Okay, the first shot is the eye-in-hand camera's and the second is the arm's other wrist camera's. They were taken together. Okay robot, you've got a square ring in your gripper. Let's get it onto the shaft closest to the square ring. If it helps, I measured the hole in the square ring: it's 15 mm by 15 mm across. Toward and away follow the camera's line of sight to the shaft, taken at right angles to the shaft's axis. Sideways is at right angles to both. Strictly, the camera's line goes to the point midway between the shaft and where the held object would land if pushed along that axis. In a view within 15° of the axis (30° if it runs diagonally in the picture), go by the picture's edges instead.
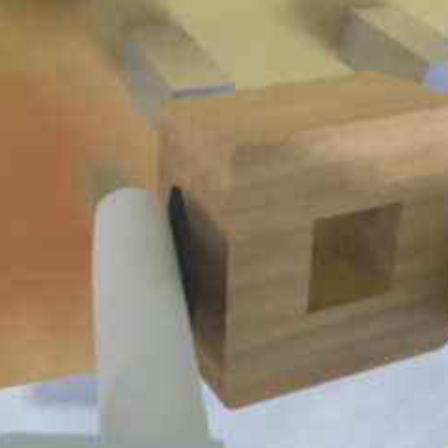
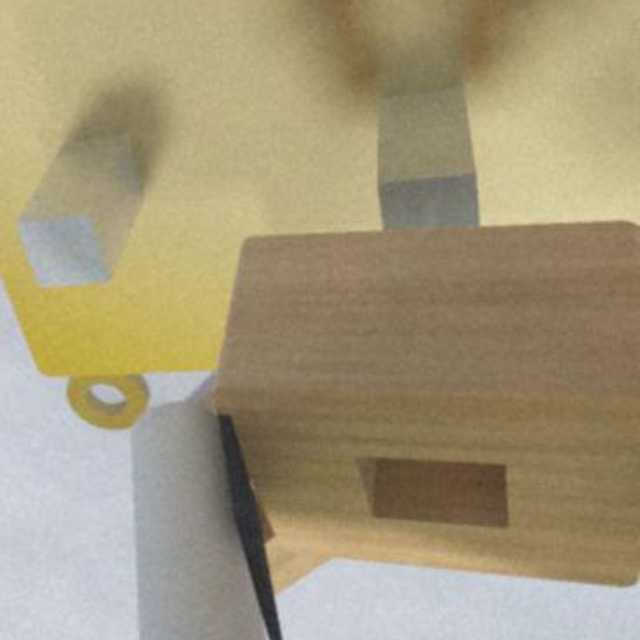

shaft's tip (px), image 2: (429, 218)
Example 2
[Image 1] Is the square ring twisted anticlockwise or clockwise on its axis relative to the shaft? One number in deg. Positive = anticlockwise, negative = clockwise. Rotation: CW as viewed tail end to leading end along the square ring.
0
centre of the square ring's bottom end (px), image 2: (437, 337)
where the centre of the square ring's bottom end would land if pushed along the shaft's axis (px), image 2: (430, 218)
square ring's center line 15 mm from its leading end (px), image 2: (434, 443)
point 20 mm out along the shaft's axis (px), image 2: (435, 298)
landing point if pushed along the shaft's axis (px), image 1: (200, 116)
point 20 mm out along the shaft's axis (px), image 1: (245, 173)
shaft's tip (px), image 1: (200, 116)
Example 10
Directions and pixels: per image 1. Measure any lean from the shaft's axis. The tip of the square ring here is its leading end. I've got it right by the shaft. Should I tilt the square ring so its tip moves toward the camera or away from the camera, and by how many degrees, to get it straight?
Tip toward the camera, 9°
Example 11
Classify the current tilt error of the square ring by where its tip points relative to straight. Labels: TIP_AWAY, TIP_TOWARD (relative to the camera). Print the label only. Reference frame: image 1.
TIP_AWAY
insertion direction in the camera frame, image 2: [0.26, -0.57, 0.78]
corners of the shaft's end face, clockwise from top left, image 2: (376, 183), (476, 172), (482, 251), (386, 259)
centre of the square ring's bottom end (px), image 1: (266, 201)
